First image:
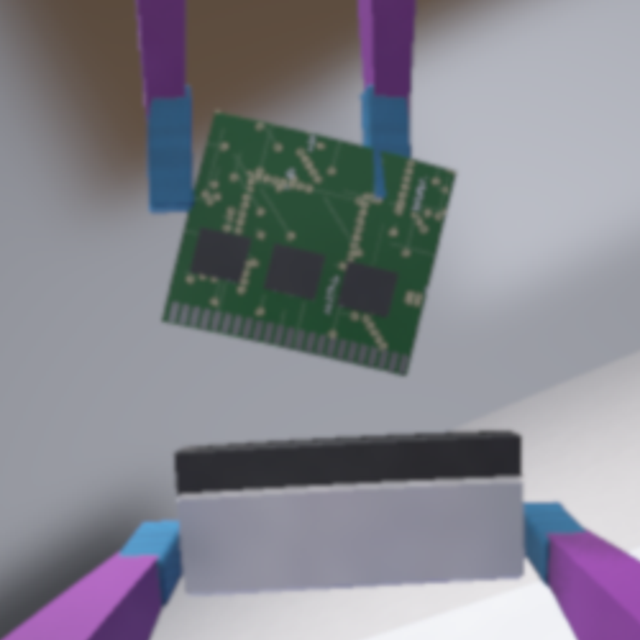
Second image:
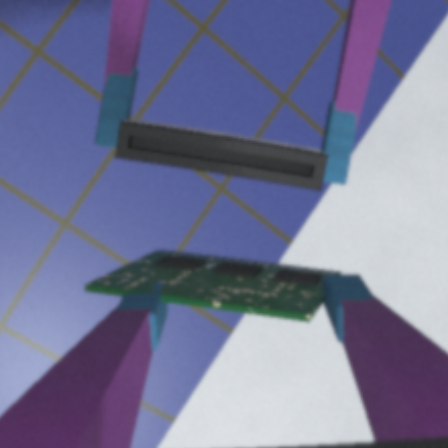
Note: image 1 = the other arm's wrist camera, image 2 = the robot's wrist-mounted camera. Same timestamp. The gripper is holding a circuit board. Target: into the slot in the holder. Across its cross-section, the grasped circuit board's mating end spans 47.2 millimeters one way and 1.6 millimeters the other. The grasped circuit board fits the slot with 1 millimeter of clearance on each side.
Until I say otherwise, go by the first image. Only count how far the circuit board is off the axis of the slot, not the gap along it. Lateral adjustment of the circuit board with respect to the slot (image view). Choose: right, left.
Right
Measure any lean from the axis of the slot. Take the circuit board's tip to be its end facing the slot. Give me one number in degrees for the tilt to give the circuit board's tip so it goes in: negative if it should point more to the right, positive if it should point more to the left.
-16°
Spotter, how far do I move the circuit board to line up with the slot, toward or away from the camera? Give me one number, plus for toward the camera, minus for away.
+24 mm
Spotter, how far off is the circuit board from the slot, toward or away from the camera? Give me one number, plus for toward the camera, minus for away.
-24 mm
